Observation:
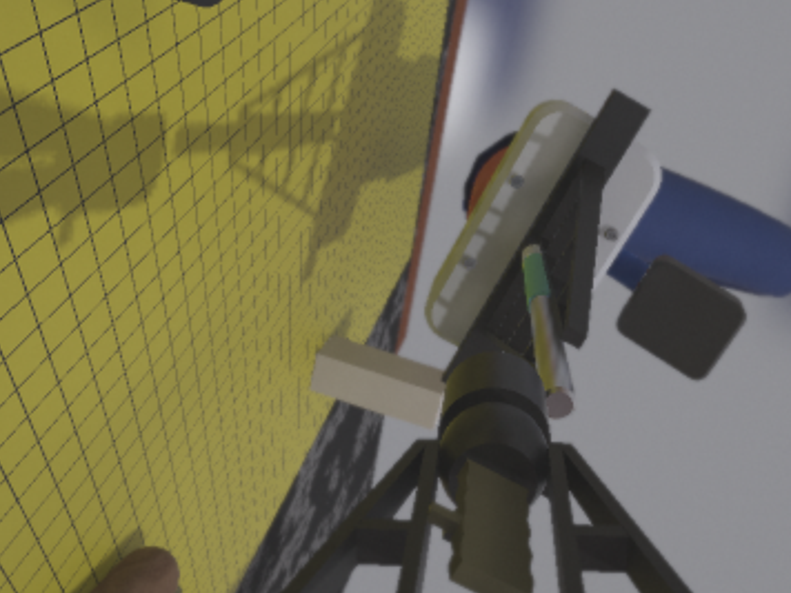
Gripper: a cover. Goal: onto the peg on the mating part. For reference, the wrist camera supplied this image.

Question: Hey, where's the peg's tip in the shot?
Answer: (558, 405)

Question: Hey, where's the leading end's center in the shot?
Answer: (494, 397)

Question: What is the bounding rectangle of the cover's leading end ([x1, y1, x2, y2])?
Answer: [444, 351, 545, 442]

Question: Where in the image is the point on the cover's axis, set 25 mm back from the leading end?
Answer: (493, 472)

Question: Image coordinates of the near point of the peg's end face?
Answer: (557, 392)

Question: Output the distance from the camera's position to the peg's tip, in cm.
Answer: 14.2 cm

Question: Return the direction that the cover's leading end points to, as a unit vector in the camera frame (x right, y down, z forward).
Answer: [0.03, -0.25, 0.97]

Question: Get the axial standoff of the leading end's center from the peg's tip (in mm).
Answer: 2.5

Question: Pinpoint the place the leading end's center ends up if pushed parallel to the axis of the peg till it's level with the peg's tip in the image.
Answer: (494, 391)

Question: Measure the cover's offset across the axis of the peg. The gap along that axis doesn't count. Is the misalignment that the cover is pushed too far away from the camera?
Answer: No

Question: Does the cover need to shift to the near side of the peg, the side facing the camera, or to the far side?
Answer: far
